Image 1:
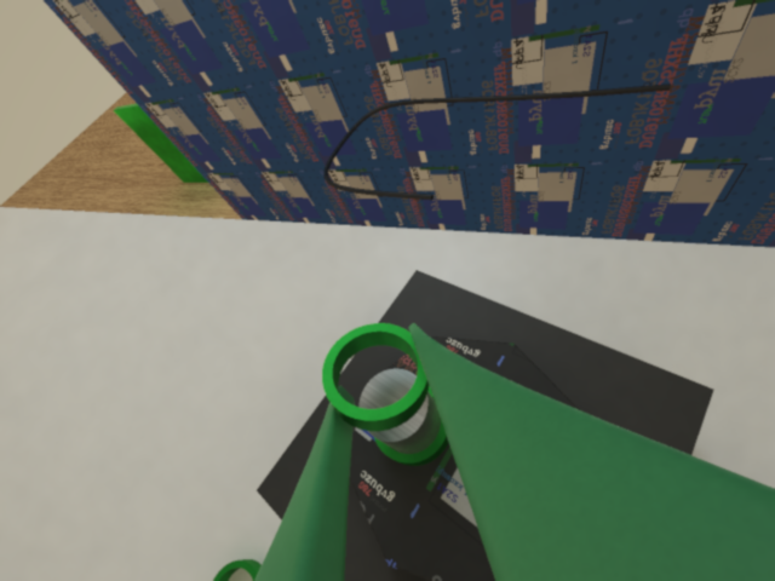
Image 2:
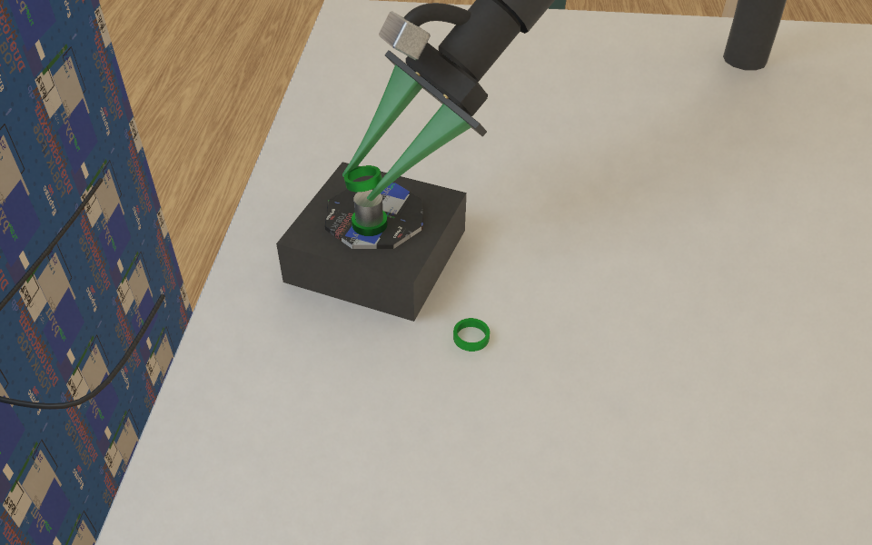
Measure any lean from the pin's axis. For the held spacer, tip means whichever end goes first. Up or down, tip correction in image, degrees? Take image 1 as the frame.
Up 7°
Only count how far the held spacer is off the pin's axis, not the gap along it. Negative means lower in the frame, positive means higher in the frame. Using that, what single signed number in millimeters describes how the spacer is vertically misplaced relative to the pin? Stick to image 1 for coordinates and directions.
+2.4 mm
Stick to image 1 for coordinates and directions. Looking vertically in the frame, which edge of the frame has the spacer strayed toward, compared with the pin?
The top edge
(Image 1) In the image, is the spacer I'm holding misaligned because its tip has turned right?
No
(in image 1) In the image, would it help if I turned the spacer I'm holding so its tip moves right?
Yes
